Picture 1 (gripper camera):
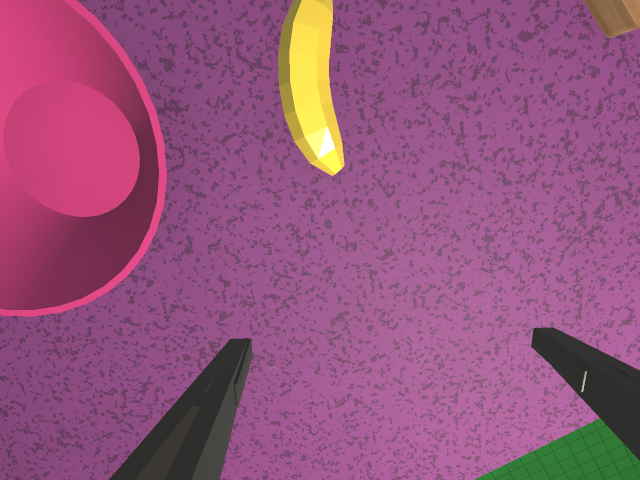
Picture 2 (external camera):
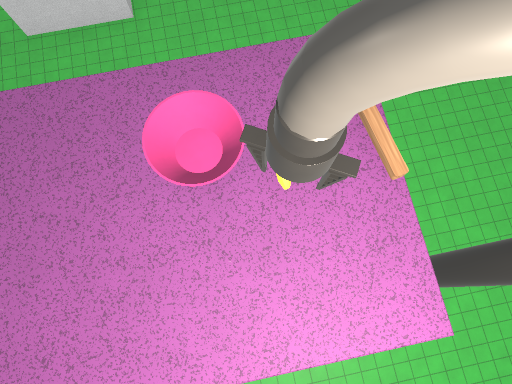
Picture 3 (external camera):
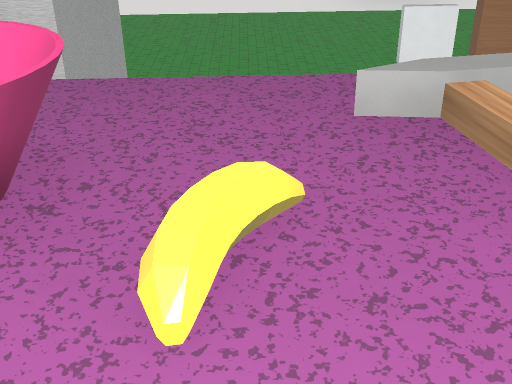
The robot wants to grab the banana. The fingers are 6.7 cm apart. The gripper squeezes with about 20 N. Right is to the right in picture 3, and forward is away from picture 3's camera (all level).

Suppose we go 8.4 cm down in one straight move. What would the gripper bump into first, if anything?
Nothing
